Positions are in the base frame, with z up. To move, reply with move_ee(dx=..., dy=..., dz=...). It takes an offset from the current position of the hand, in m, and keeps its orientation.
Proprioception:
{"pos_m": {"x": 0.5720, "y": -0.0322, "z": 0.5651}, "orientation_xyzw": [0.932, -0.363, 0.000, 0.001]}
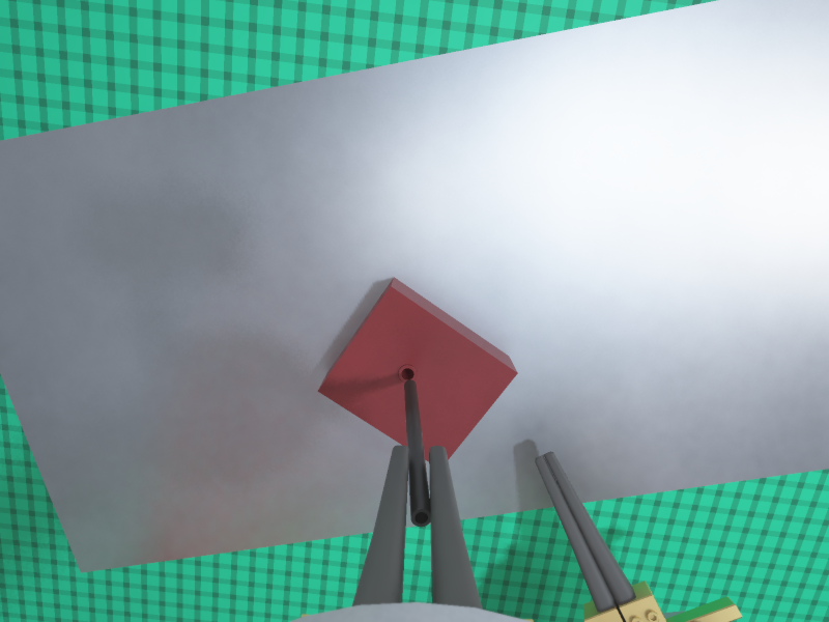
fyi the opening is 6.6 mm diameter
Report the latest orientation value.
[0.932, -0.363, 0.000, 0.001]
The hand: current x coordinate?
0.5720
